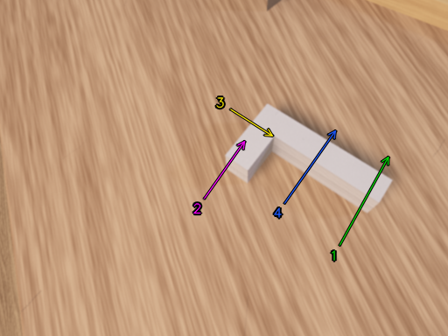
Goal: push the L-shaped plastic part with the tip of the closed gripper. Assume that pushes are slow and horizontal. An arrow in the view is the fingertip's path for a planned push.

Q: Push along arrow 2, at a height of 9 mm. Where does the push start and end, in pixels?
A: From (204, 198) to (244, 141)

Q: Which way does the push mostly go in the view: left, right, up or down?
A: up

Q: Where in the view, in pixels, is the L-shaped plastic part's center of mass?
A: (300, 156)

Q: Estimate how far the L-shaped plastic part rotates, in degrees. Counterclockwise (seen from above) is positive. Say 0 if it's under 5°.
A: -22
